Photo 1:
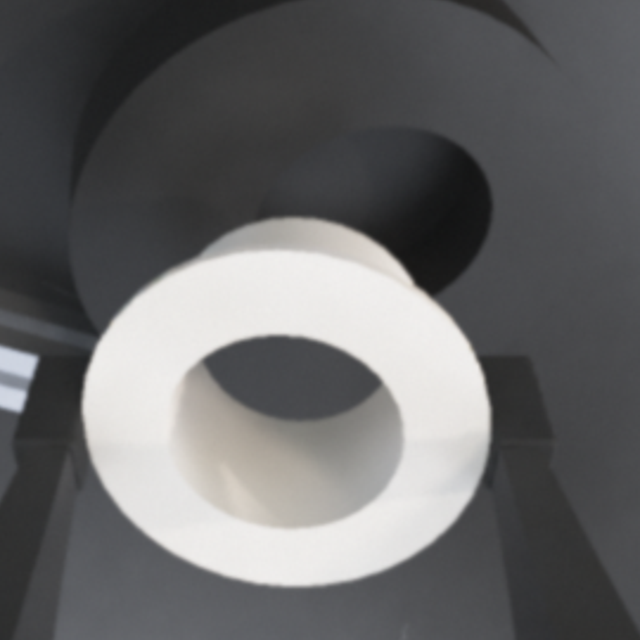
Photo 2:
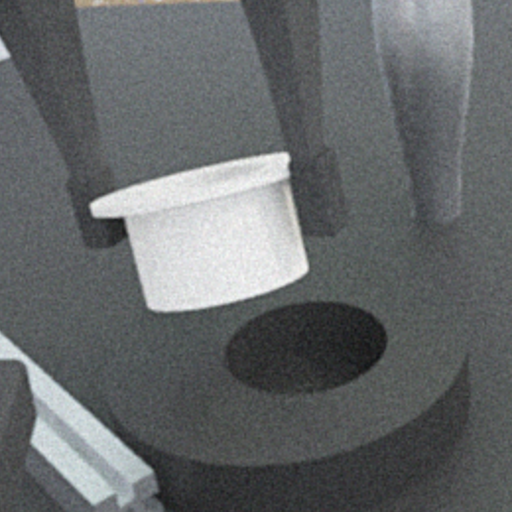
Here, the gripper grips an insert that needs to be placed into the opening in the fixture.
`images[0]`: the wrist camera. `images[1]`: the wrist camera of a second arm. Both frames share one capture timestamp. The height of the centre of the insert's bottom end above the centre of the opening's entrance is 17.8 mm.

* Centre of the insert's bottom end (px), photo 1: (297, 337)
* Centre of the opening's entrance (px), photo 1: (375, 230)
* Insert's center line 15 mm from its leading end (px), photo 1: (289, 393)
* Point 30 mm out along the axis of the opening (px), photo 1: (422, 365)
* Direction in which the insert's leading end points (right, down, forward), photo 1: [0.08, -0.51, 0.85]
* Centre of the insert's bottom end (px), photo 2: (227, 285)
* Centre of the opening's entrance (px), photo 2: (305, 345)
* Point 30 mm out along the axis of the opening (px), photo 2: (288, 237)
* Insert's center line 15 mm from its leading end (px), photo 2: (212, 223)
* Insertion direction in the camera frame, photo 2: [0.11, 0.82, 0.57]
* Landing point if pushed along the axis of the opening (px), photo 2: (239, 347)
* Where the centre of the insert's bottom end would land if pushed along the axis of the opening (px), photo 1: (279, 260)
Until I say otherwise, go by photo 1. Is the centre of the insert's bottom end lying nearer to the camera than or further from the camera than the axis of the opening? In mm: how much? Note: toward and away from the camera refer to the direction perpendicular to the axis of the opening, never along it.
0.3 mm further
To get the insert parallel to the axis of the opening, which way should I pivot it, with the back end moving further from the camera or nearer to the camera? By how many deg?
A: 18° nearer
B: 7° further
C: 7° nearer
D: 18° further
D
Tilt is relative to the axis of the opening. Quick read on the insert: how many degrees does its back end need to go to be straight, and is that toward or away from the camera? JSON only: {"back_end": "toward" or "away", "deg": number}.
{"back_end": "away", "deg": 18}
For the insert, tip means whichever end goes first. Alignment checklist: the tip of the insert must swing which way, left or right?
left
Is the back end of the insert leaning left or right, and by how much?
Left, 9°
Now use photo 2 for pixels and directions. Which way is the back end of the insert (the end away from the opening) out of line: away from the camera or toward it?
Away from the camera
